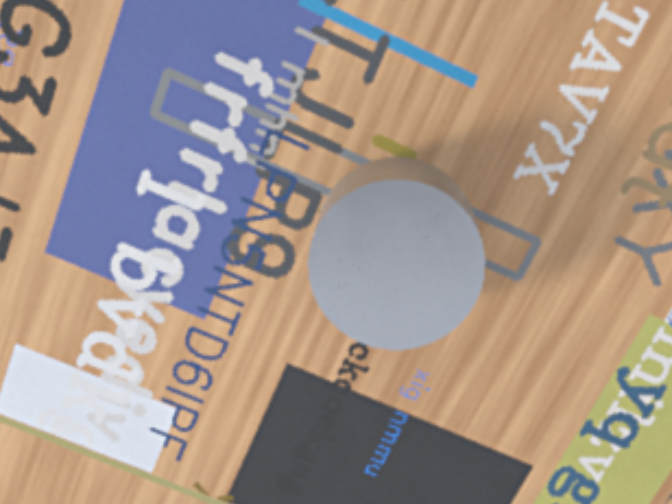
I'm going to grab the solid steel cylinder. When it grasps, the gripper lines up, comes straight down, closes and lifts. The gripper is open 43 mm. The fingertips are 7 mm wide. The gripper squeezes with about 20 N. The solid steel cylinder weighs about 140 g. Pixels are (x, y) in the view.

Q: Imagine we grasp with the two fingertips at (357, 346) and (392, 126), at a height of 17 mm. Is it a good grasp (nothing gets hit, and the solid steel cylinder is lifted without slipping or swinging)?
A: Yes
